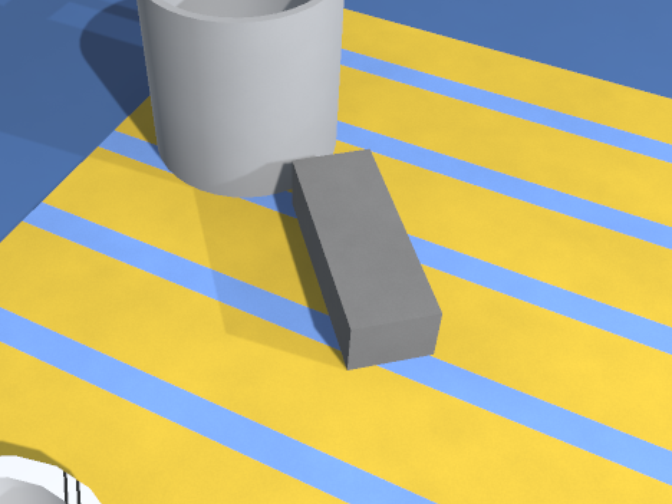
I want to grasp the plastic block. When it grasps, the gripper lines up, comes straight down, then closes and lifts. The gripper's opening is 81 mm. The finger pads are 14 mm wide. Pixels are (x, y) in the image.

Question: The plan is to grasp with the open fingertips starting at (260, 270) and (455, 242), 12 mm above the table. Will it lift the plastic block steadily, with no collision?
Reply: Yes
